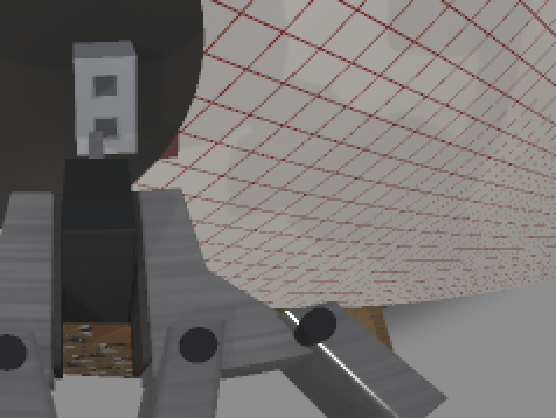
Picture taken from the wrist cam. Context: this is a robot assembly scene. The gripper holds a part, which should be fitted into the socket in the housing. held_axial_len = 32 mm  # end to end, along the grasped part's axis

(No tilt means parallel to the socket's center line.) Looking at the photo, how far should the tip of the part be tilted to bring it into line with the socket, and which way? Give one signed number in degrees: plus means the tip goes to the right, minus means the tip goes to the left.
-2°
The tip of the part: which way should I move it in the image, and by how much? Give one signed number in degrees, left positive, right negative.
2°
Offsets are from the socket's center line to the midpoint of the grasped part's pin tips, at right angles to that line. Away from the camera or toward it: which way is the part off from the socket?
away
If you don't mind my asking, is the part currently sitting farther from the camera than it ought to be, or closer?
farther
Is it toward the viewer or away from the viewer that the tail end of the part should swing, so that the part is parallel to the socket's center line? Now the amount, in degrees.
toward, 1°
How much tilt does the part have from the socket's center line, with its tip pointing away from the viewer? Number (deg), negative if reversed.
-1
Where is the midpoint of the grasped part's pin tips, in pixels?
(95, 157)
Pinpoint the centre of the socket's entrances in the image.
(106, 108)
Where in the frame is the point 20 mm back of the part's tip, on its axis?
(96, 225)
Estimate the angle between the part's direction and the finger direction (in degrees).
30°
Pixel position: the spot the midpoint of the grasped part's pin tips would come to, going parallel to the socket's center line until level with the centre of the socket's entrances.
(95, 153)
